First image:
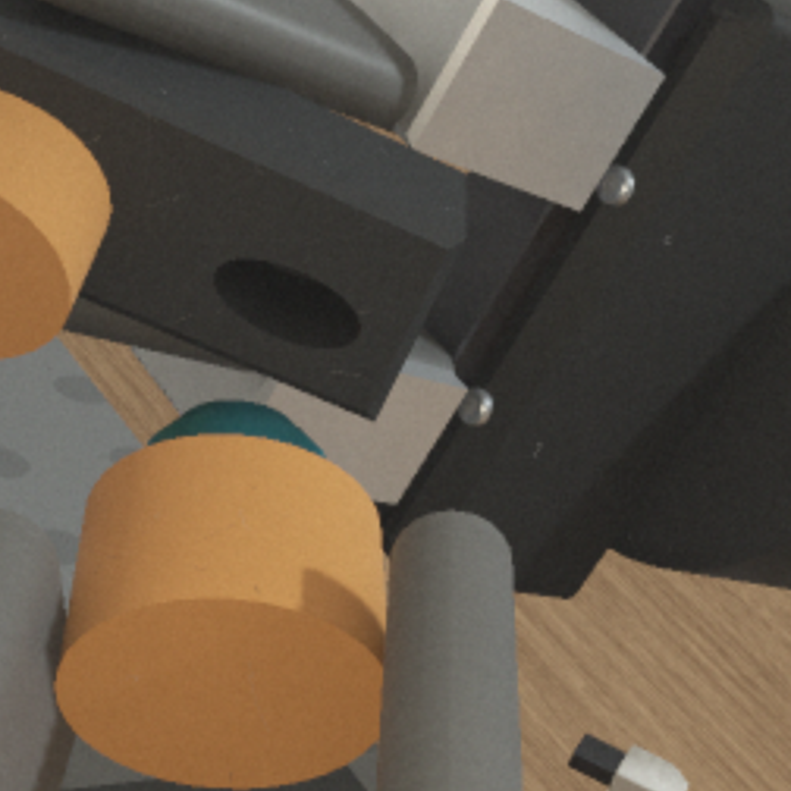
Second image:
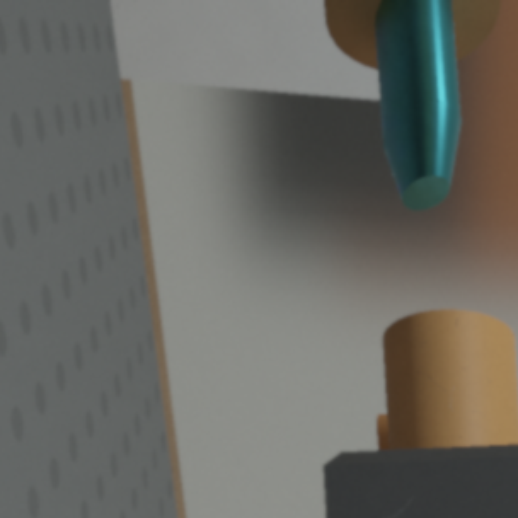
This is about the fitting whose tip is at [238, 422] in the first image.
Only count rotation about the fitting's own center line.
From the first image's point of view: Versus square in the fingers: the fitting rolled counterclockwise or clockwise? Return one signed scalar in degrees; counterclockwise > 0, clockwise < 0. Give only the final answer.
-8

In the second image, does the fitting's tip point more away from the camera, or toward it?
Toward
